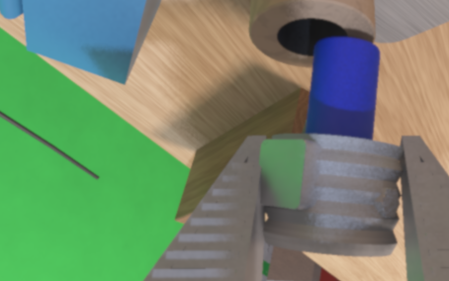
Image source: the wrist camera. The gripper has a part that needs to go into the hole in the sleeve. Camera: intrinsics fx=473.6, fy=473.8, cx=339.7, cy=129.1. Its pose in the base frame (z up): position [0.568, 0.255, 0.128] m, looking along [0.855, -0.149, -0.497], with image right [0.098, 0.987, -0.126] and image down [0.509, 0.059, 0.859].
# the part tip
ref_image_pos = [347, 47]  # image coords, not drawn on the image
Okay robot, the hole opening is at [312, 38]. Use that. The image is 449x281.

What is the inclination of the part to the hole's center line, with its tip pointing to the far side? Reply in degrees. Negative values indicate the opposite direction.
-13.1

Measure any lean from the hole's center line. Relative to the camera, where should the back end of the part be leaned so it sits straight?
Toward the camera

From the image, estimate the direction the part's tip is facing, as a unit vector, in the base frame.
[-0.37, 0.02, -0.93]

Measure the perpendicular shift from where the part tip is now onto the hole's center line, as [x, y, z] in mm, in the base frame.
[-1.0, -7.7, 1.1]

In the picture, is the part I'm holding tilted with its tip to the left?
No

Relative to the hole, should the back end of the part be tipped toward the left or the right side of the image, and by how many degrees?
Toward the right side, 5.6 degrees

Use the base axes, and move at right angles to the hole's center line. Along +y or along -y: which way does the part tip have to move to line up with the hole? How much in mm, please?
7.7 mm -y
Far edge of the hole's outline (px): [313, 56]
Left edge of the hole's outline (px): [277, 38]
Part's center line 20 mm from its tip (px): [339, 136]
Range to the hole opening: 10.8 cm
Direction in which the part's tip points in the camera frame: [0.10, -0.99, 0.14]
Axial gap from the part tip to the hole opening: 2.3 mm
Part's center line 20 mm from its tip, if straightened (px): [348, 131]
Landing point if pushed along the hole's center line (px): [347, 38]
